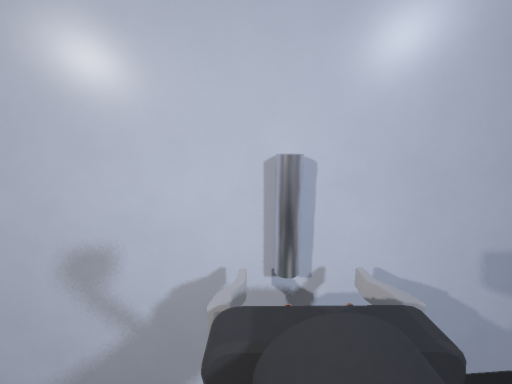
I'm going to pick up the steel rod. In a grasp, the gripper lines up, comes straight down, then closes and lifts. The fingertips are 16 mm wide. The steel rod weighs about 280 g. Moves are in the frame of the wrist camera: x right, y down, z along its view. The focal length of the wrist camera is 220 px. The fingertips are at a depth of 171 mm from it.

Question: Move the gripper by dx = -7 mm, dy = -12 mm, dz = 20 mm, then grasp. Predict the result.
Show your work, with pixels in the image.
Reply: Open fingertips: [239, 254] and [336, 253]
Their height above the table: 7 mm
Way in: clear.
The fingers overlap it by 14 mm from their tips.
Width at the pads: 20 mm
Once gripped, the pads press on it head-on.
Weight: about 280 g
Center of mass: [288, 216], 36 mm horizontally from the middle of where it's gripped
The pads can hold that.
Answer: It's held firmly, and lifts cleanly.
